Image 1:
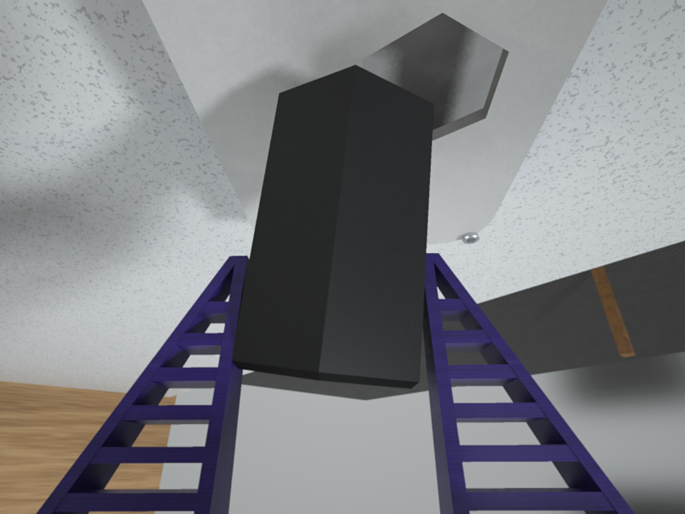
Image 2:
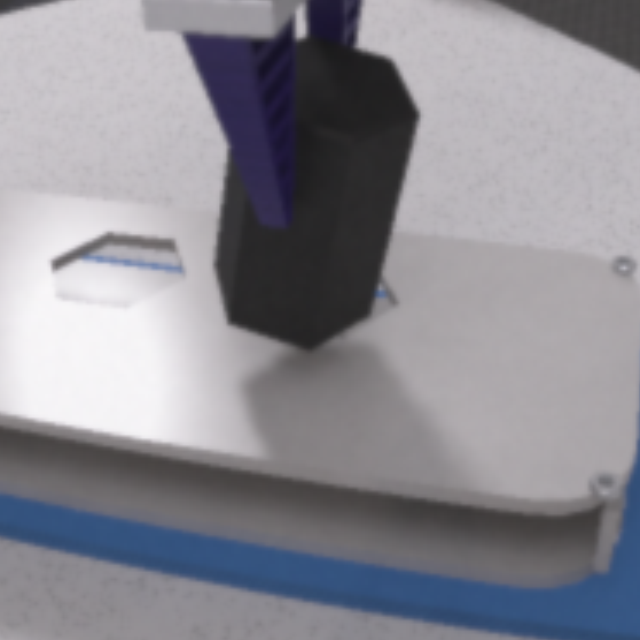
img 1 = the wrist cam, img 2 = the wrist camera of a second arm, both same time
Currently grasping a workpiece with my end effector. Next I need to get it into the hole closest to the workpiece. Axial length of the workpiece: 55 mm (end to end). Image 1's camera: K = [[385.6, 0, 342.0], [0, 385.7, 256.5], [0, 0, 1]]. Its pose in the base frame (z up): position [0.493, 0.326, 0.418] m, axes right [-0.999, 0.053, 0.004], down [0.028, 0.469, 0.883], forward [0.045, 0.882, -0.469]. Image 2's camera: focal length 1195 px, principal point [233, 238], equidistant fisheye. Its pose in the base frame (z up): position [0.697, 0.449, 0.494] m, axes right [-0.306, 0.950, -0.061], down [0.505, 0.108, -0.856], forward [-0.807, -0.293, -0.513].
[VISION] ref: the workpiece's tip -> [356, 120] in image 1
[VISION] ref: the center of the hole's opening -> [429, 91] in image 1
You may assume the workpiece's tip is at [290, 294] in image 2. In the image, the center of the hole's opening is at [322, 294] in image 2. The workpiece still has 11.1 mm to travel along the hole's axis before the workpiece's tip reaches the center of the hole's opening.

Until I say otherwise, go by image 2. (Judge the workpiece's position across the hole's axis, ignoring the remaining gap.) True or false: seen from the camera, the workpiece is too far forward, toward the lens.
True

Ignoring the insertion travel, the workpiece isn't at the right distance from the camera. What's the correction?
Move it farther from the camera.

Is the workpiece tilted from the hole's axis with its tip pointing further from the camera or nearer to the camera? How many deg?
10° further

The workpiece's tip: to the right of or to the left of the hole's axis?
left

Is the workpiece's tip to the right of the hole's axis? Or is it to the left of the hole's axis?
left

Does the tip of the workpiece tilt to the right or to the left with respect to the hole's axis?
left

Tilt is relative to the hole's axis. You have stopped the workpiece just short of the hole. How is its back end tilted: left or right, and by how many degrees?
Right, 10°
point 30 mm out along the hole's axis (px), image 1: [445, 192]
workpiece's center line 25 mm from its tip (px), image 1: [344, 226]
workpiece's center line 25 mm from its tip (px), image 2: [307, 204]
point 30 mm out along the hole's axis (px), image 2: [318, 179]
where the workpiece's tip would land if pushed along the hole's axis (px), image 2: [292, 336]
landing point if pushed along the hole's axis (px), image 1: [355, 86]

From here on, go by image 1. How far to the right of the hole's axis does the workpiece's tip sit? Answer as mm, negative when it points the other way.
-17

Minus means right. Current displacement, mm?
17 mm

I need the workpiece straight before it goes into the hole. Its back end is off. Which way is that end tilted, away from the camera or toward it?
Away from the camera.

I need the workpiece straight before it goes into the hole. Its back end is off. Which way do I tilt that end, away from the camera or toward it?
Toward the camera.
